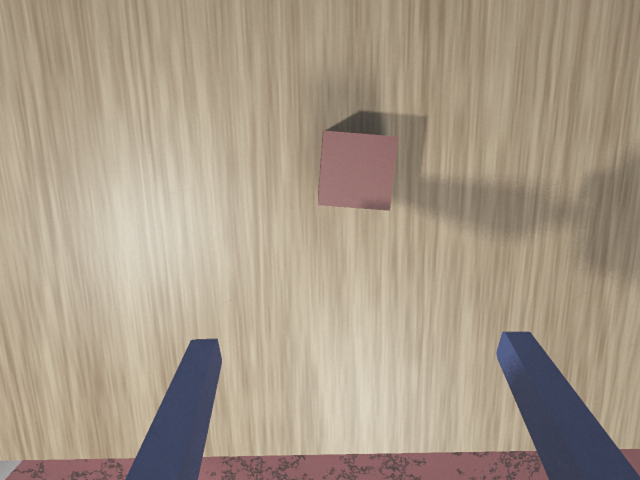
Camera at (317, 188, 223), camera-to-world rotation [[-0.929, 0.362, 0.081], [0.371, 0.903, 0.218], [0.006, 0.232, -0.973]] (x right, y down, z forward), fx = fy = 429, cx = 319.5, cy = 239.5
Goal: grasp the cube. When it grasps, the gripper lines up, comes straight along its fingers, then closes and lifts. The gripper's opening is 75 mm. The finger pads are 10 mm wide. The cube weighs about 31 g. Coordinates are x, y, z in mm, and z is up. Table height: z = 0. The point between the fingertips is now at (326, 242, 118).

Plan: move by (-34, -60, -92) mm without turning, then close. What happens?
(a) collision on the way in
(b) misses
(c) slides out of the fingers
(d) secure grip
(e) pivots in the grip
b

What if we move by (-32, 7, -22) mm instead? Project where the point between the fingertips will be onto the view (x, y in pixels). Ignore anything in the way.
(456, 297)

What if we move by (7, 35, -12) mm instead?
(373, 430)
